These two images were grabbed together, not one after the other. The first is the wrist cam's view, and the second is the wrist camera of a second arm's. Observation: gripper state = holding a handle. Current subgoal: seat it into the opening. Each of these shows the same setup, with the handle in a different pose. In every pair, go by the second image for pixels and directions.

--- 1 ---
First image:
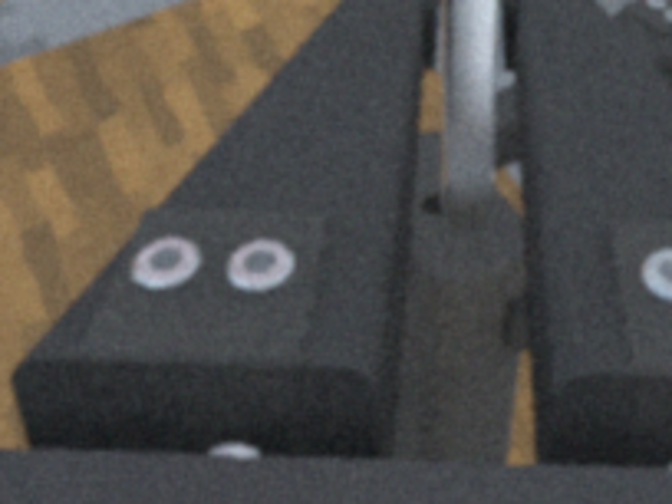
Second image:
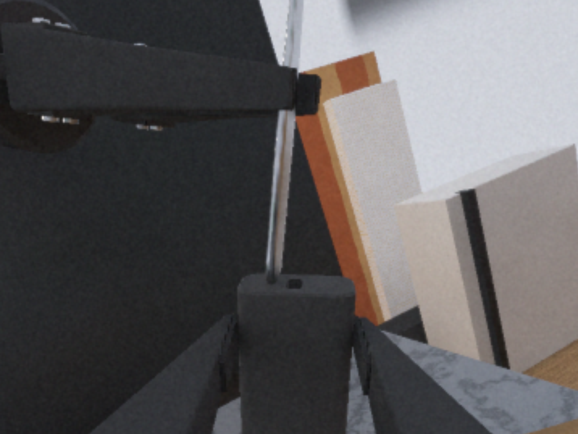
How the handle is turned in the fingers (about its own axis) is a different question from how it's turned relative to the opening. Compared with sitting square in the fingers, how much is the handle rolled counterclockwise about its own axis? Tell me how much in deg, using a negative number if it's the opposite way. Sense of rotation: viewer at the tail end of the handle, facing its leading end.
16.7
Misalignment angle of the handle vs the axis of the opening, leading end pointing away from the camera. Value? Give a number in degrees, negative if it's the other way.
0.5
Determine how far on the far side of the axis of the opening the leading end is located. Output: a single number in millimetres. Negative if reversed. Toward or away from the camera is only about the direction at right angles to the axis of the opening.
1
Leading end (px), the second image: [272, 282]
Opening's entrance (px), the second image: [294, 283]
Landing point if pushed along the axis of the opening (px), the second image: [272, 283]

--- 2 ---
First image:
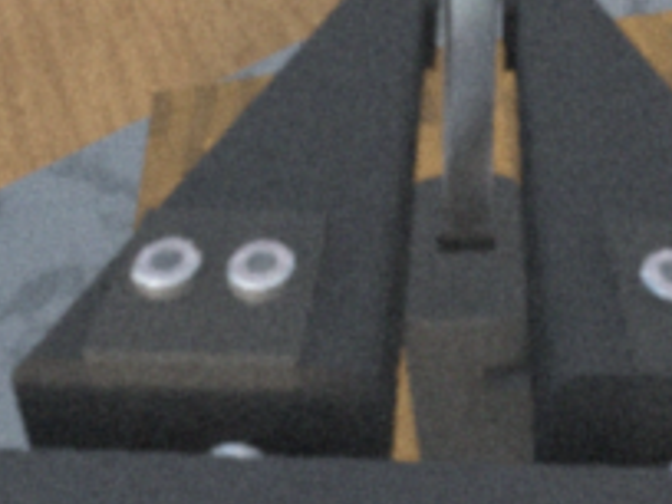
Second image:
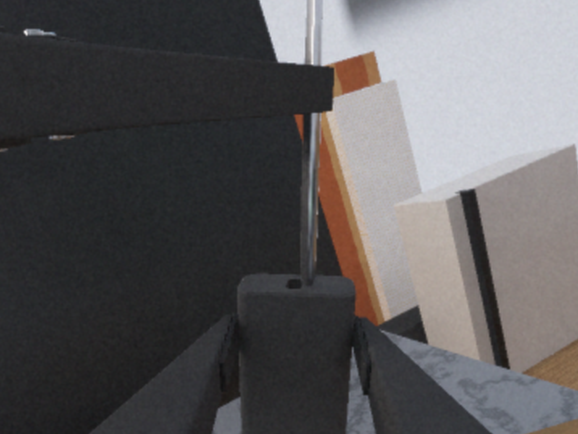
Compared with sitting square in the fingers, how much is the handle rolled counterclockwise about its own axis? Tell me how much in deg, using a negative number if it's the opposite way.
19.5
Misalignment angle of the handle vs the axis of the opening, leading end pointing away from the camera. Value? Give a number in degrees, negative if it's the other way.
5.2
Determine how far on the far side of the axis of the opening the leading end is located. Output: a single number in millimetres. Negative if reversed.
0
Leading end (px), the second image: [307, 283]
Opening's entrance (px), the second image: [294, 283]
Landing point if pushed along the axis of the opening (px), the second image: [307, 284]

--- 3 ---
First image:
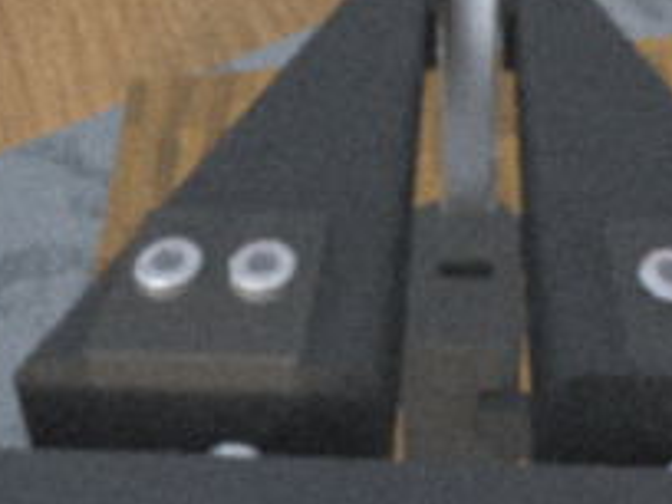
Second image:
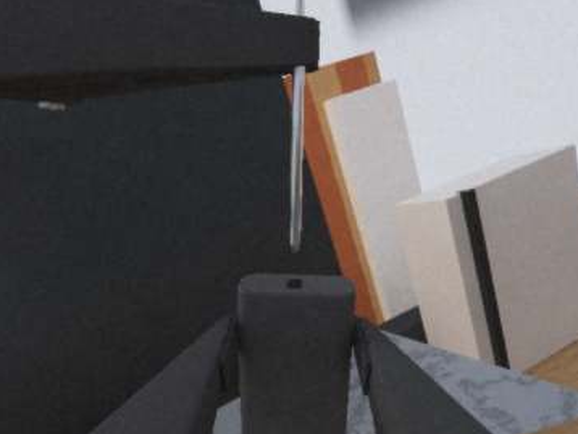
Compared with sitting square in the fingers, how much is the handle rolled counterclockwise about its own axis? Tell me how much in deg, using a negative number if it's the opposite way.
0.0
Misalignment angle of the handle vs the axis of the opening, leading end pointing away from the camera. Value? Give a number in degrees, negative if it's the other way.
0.0
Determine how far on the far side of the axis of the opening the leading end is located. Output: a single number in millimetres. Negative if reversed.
0
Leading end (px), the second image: [295, 251]
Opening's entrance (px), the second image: [294, 283]
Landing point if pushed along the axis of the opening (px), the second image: [294, 283]

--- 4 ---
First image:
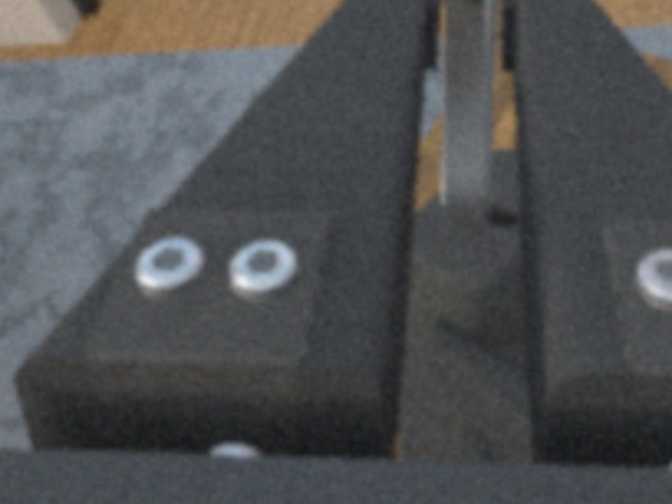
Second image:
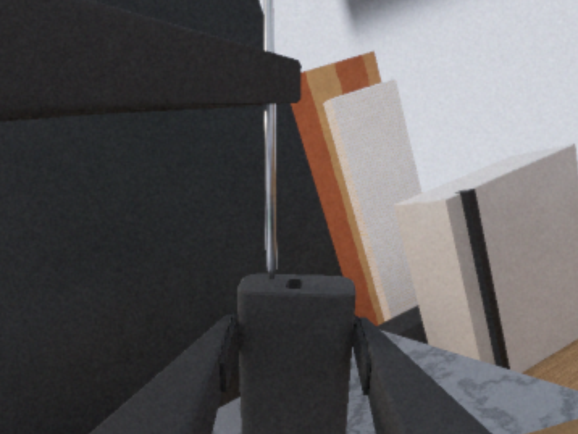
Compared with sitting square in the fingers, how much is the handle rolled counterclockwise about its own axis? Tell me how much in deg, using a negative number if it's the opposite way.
-27.5
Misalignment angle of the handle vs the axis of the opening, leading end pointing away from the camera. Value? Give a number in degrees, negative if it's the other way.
-0.1
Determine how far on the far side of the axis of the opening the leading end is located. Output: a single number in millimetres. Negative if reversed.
1
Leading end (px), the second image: [271, 276]
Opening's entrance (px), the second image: [294, 283]
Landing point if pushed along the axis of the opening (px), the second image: [271, 282]

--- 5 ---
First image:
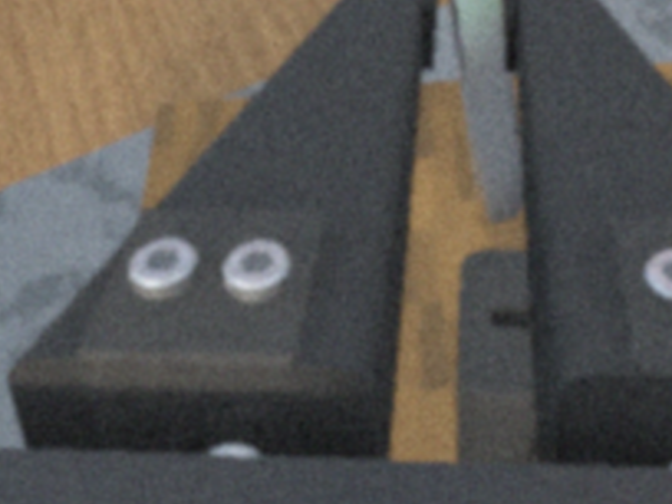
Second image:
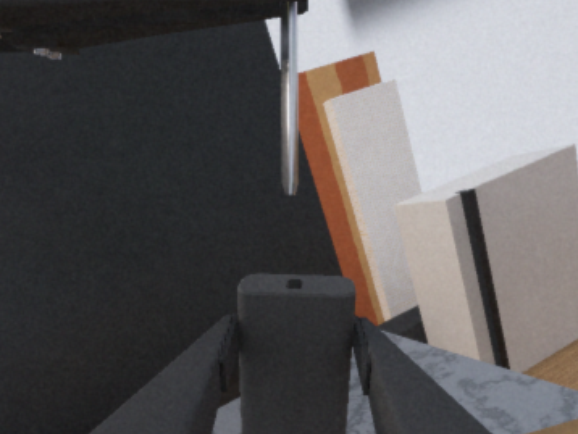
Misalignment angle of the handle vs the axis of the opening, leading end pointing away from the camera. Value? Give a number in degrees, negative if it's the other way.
-7.2
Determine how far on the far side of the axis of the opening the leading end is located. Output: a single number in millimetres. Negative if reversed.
4
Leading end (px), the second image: [290, 194]
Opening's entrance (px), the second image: [294, 283]
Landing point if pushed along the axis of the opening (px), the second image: [288, 280]

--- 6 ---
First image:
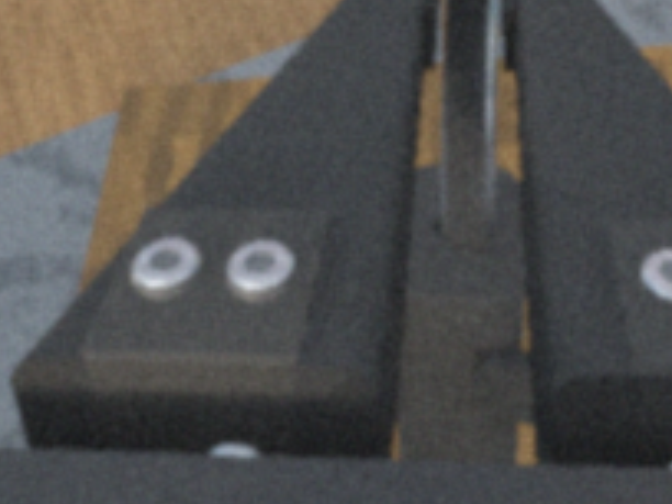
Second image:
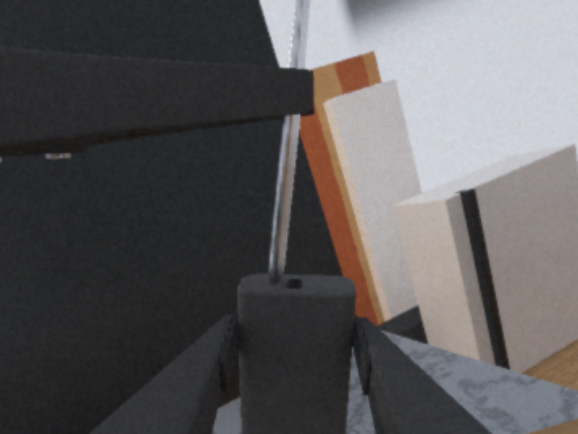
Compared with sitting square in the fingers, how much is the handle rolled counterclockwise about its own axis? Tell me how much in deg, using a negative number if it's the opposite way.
-15.1
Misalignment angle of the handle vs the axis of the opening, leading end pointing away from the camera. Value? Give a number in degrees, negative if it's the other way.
0.4
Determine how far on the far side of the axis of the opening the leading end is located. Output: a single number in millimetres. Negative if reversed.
0
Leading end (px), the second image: [275, 282]
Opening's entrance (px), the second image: [294, 283]
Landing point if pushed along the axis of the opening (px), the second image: [275, 283]
